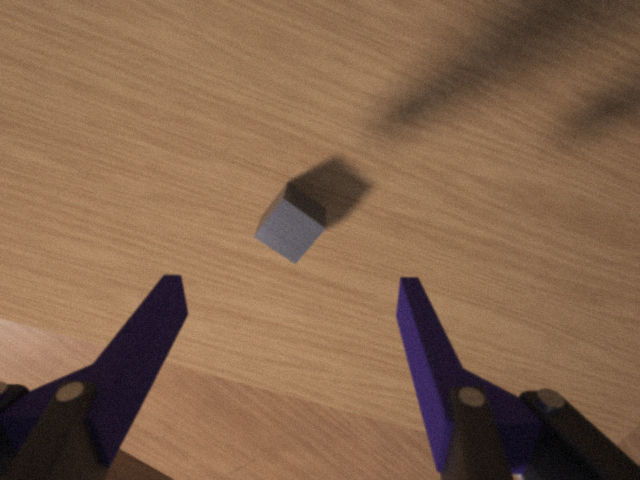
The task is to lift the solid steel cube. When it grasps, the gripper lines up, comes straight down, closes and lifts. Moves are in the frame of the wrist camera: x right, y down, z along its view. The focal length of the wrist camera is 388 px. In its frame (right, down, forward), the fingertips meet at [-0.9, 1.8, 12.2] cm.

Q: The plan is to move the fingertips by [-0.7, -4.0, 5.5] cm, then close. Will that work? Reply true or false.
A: false
